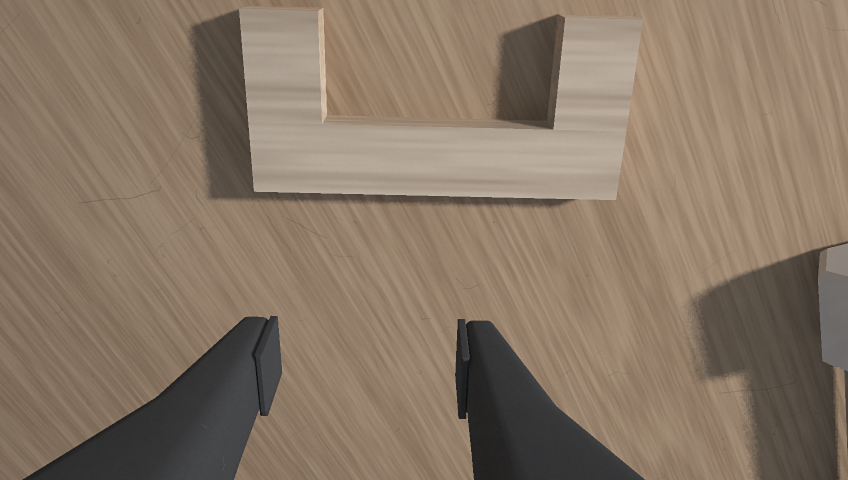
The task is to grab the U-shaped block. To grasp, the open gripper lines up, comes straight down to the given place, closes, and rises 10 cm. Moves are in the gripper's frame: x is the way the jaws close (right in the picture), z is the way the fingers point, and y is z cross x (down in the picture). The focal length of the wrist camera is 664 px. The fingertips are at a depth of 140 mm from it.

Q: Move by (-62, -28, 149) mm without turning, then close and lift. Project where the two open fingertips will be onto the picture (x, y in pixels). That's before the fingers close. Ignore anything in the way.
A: (192, 76) and (285, 78)

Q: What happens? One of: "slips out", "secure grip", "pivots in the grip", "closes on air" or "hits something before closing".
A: hits something before closing
